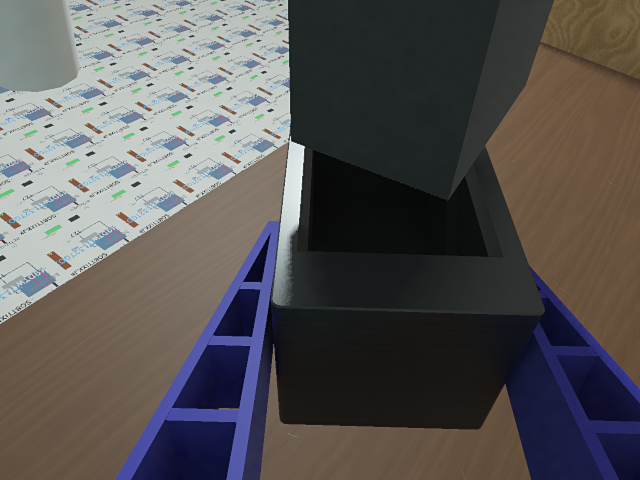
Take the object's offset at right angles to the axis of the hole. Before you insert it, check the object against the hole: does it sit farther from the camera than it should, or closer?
Farther

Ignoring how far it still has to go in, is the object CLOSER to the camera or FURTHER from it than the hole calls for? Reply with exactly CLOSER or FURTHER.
FURTHER

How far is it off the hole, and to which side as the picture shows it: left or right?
4 mm to the right

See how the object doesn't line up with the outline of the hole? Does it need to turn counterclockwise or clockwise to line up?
counterclockwise

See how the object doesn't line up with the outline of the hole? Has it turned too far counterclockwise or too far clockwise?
clockwise
